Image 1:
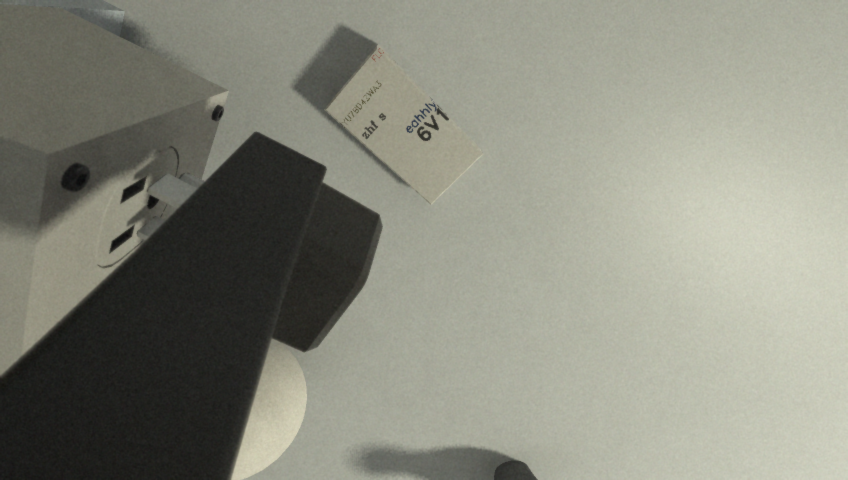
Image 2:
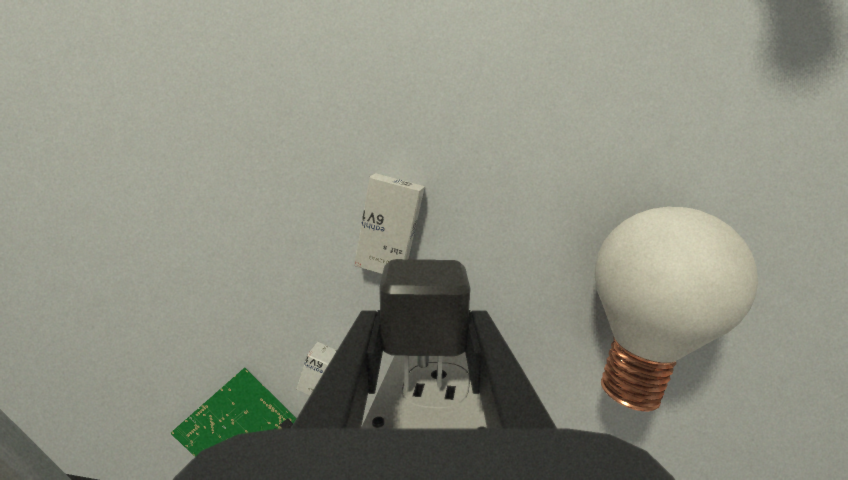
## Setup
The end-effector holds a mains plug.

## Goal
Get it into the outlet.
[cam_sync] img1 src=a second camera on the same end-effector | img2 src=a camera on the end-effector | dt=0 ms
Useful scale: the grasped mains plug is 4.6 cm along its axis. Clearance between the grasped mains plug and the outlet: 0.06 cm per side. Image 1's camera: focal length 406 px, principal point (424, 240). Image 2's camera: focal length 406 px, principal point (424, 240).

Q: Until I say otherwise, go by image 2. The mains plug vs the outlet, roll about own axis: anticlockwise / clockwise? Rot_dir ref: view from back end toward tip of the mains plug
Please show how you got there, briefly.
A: Across its tip, its midline runs from (405, 374) to (440, 374)
Matched to the outlet, that would run from (406, 371) to (440, 376)
So it's rolled about 11° anticlockwise
Answer: anticlockwise

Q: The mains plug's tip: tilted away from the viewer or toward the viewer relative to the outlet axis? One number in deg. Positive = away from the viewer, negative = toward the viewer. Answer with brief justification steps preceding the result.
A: Tip at (422, 374)
30 mm back along its center line: (424, 309)
If it were straight, that would be at (418, 307)
The difference has a component of 1.7 px toward the viewer
At about 1.18 px/mm, that's 1.7 / 1.18 = 1.4 mm
Its back end leans asin(1.4 / 30) = 3° that way, so its tip points away from the viewer
Answer: 3

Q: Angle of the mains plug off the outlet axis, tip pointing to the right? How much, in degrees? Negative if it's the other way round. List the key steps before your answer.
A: Tip at (422, 374)
30 mm back along its center line: (424, 309)
If it were straight, that would be at (418, 307)
The difference has a component of 5.6 px to the right
At about 2.6 px/mm, that's 5.6 / 2.6 = 2.2 mm
Its back end leans asin(2.2 / 30) = 4° that way, so its tip points to the left
Answer: -4

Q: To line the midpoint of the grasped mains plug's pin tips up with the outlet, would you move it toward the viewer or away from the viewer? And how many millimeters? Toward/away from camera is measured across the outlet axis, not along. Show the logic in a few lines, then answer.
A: Image 2: tip at (422, 374), outlet at (436, 383)
Image 1: tip at (165, 192), outlet at (141, 205)
Let g be the gap along the axis, d the offset away from image 2's camera, and s the offset to the right in image 2
s ≈ -5.3 mm
In image 2 it looks 3.7 mm out along the axis: 0.8 g + 0.6 d + 0.01 s = 3.7
In image 1 it looks -4.5 mm across the axis (down is positive): -0.72 d + 0.69 s = -4.5
Solving: g = 3.8 mm, d = 1.2 mm
Answer: toward, 1.2 mm

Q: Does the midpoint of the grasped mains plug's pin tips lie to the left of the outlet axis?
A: yes

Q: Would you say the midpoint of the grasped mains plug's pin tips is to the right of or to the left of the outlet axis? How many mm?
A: left, 5.3 mm

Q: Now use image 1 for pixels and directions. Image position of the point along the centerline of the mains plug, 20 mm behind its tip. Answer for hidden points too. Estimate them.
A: (251, 236)

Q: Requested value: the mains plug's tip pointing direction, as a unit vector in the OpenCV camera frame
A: [-0.84, -0.48, -0.26]

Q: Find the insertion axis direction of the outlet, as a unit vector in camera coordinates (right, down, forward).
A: [-0.88, -0.40, -0.26]

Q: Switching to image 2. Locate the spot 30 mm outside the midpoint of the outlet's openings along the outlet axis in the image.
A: (432, 317)

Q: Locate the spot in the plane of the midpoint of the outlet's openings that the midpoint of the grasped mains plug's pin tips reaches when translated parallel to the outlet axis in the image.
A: (423, 382)

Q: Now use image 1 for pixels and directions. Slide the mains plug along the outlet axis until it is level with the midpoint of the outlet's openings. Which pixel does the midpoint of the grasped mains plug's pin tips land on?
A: (146, 185)

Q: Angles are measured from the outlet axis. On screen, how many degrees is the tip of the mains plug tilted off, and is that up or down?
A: 5°, up

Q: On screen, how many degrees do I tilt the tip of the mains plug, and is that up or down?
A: 5°, down
